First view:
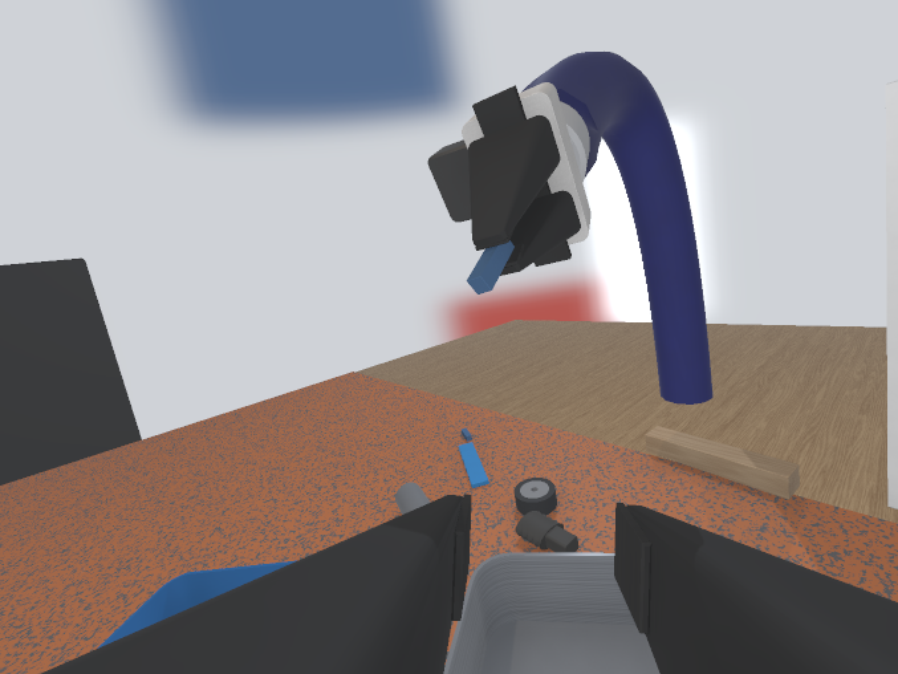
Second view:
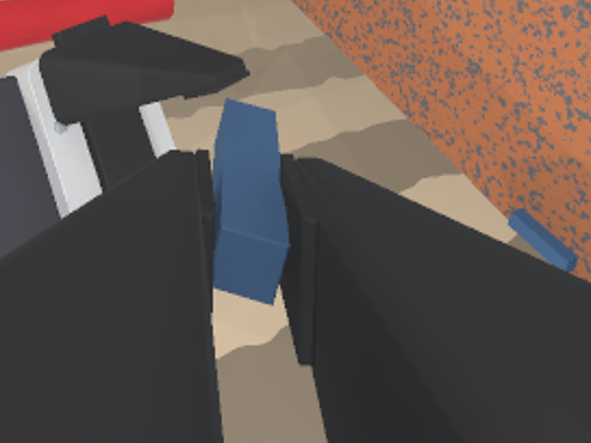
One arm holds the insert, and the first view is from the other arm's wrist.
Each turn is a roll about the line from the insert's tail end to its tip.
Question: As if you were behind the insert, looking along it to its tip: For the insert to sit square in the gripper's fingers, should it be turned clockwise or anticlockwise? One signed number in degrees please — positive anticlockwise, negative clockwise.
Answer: 11
